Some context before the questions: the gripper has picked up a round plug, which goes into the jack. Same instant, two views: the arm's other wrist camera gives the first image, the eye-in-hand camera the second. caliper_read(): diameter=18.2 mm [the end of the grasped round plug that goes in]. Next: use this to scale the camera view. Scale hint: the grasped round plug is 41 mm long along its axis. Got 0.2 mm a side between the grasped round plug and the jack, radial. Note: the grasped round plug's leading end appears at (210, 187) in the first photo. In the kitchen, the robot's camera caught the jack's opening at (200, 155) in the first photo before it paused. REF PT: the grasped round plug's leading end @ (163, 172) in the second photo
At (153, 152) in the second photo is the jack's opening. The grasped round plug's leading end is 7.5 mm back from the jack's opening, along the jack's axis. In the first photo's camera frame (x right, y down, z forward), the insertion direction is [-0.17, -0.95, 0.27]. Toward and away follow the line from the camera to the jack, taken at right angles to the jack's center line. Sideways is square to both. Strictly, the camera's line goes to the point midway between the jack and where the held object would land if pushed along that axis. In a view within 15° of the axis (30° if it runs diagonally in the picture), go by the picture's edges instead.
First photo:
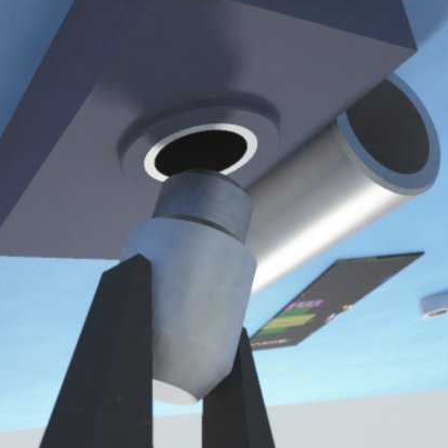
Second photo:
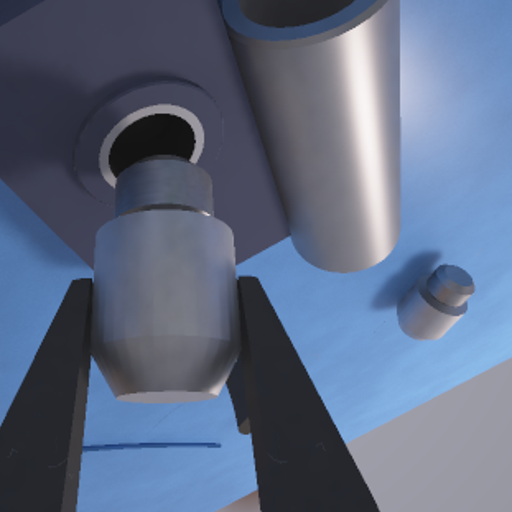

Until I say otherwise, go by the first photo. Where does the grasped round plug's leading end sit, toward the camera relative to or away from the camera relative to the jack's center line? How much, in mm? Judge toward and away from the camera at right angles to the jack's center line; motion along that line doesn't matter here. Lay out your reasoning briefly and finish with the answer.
The first photo: tip at (210, 187), jack at (200, 155)
The second photo: tip at (163, 172), jack at (153, 152)
Let g be the gap along the axis, d the offset away from the first photo's camera, and s the offset to the right in the first photo
s ≈ 0.6 mm
In the first photo it looks 6.3 mm out along the axis: 0.88 g + 0.47 d = 6.3
In the second photo it looks -0.1 mm across the axis (right is positive): 0.63 d + 0.78 s = -0.1
Solving: g = 7.6 mm, d = -0.9 mm
Answer: Toward, 0.9 mm
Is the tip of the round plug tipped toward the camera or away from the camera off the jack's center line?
Away
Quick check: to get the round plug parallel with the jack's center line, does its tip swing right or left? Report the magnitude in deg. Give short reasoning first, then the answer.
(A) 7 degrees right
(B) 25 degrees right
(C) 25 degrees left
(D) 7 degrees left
Tip at (210, 187)
30 mm back along its center line: (169, 332)
If it were straight, that would be at (242, 338)
The difference has a component of 69.9 px left
At about 5.61 px/mm, that's 69.9 / 5.61 = 12.5 mm
Its rear end leans asin(12.5 / 30) = 25° that way, so its tip points right
Answer: C
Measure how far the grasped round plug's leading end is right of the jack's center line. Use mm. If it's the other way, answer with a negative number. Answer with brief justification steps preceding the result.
Tip at (210, 187), jack at (200, 155)
Gap along the axis ≈ 7.5 mm
Pushed straight in, it lands at (203, 152)
Its miss has a component of 3.1 px right
Scale that way ≈ 5.17 px/mm
Offset = 3.1 / 5.17 = 0.6 mm
Answer: 0.6
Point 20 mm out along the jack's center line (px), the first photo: (220, 250)
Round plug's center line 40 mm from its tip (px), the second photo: (166, 392)
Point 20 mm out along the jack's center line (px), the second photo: (189, 220)
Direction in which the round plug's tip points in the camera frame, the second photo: [-0.02, -0.90, 0.44]
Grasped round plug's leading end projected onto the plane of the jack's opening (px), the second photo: (150, 149)
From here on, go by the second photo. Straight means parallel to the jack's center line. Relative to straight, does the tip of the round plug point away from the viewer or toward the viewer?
toward
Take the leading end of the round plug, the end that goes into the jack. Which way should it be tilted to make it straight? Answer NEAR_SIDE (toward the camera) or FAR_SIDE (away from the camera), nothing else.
FAR_SIDE
